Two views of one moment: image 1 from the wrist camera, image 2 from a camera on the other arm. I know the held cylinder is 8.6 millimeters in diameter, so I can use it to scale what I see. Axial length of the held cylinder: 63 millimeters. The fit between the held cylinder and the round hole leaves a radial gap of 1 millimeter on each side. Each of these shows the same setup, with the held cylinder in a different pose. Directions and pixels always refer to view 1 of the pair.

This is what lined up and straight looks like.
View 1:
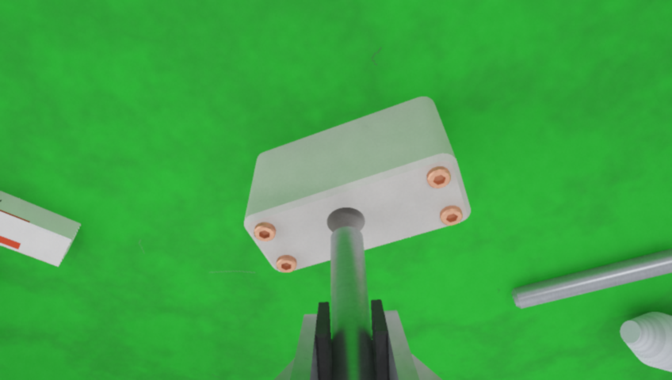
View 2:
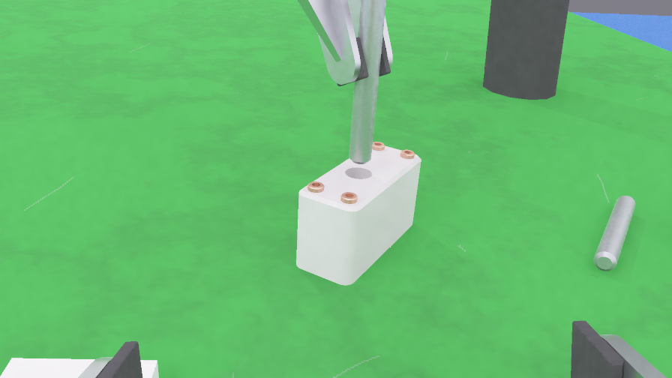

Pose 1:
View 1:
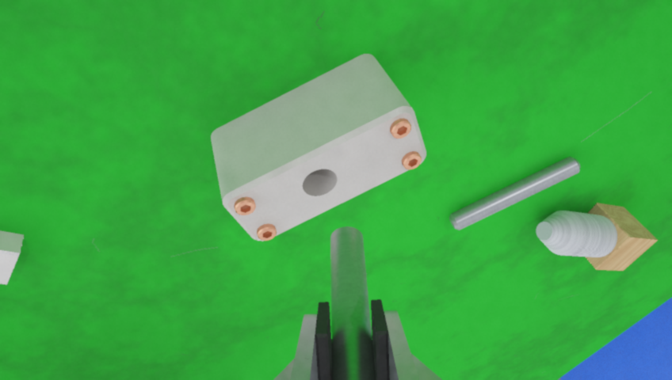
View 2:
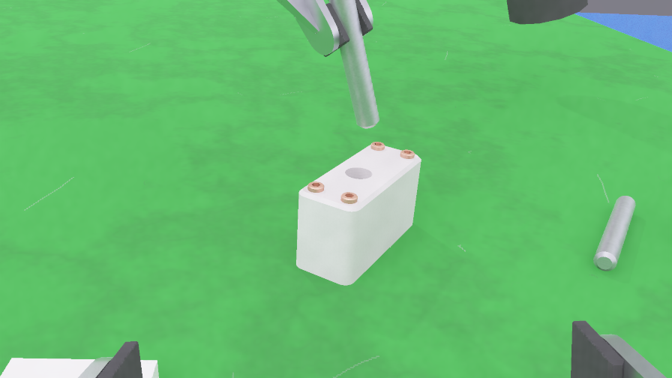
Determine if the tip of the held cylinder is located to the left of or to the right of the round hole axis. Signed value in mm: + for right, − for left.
1.3
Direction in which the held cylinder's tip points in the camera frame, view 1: [-0.02, -0.62, 0.79]

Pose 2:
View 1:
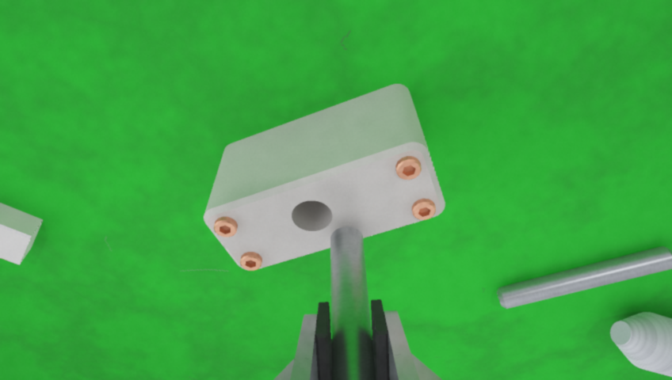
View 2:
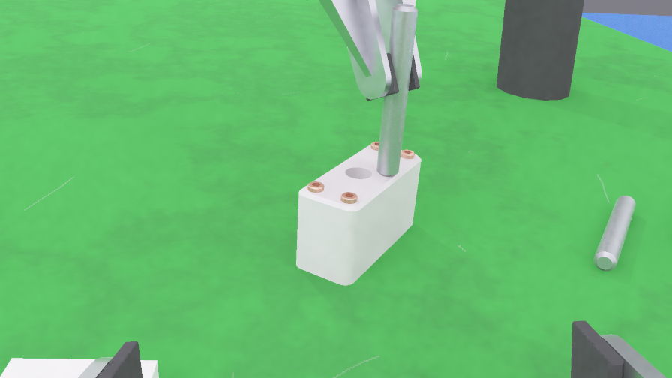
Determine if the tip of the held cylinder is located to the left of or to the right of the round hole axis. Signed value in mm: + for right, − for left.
9.0
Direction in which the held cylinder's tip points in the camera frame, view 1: [-0.02, -0.62, 0.79]
